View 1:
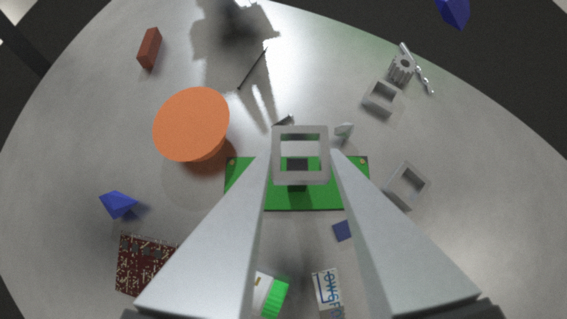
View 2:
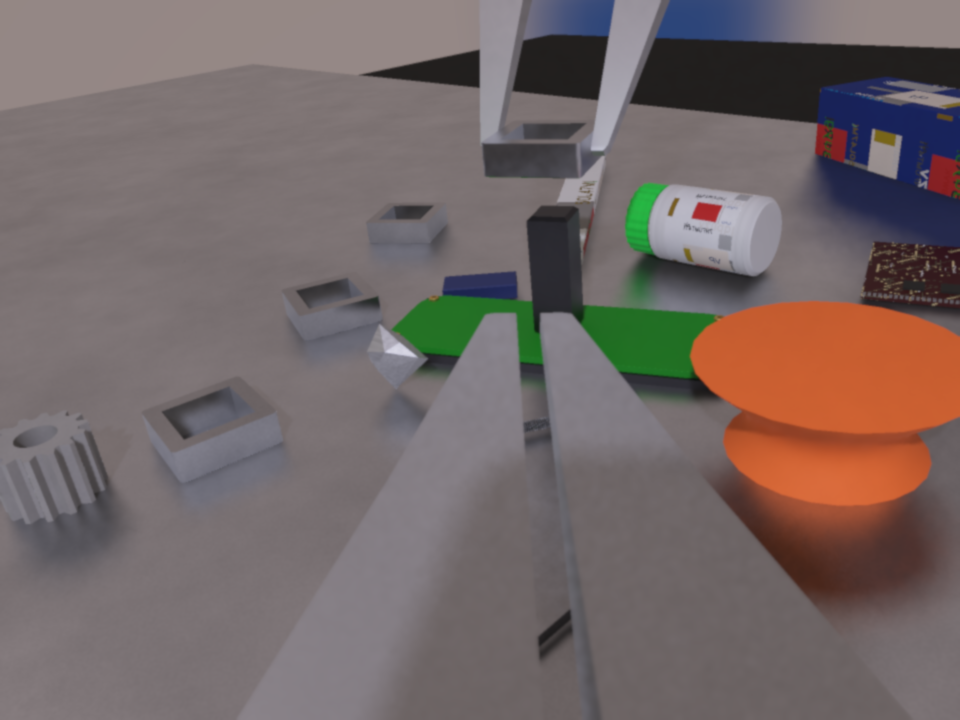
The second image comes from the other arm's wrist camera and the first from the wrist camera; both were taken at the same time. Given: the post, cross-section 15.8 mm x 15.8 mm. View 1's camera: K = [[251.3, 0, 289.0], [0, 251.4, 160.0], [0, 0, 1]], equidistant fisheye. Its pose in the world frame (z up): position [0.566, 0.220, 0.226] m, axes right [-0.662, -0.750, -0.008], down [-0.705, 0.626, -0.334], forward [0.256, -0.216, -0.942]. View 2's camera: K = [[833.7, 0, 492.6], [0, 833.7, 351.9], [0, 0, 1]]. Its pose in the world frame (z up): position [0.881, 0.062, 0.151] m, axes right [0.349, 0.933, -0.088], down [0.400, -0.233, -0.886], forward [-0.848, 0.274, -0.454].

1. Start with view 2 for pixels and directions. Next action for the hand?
It's lined up and straight, so guide it straight on.
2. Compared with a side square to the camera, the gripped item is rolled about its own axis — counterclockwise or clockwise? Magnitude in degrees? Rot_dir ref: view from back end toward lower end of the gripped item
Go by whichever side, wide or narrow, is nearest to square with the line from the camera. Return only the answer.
Clockwise, 18.2 deg
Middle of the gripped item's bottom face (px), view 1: (299, 158)
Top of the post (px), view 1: (297, 167)
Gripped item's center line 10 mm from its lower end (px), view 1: (300, 152)
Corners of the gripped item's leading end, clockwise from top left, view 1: (272, 133), (325, 133), (328, 184), (272, 185)
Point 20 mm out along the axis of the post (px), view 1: (298, 157)
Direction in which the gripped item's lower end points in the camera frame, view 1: [0.01, 0.33, 0.94]
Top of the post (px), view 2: (552, 211)
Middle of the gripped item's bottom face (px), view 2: (546, 164)
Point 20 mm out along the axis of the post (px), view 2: (549, 157)
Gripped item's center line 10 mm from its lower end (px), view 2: (544, 136)
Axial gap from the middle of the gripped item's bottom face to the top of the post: 17.7 mm
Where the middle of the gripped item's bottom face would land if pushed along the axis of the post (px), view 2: (549, 211)
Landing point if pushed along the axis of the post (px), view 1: (299, 166)
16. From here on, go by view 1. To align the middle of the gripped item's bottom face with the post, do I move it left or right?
Left
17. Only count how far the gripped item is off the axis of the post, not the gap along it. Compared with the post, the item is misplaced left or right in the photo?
Right
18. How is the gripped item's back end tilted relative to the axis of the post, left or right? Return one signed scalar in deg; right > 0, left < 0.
0.0
